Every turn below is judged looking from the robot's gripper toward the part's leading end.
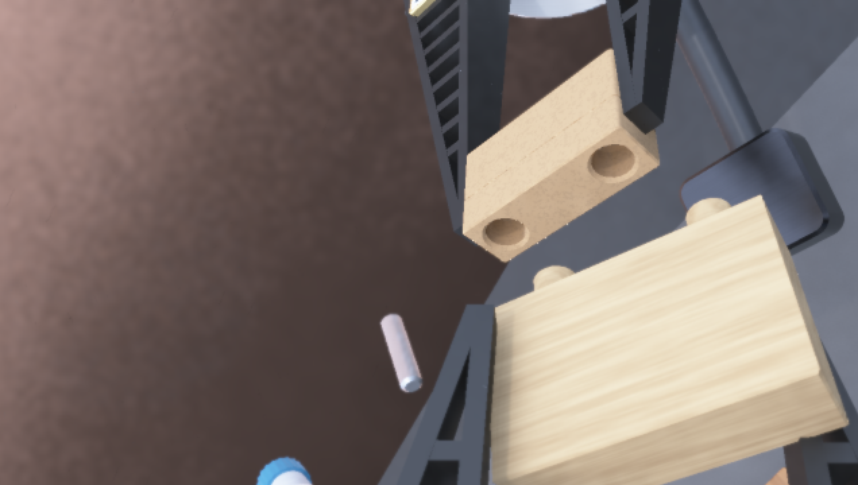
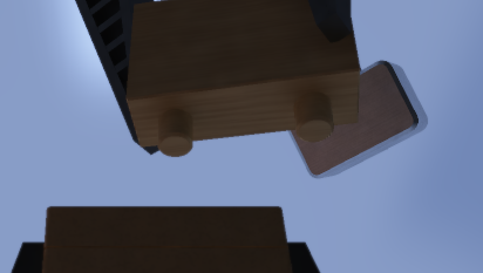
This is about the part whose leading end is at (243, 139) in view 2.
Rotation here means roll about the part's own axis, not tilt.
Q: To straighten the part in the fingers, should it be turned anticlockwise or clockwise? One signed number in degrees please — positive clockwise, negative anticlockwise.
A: 27.6
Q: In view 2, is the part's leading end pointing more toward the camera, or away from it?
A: Toward
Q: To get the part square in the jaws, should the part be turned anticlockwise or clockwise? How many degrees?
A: Clockwise, 27.6°
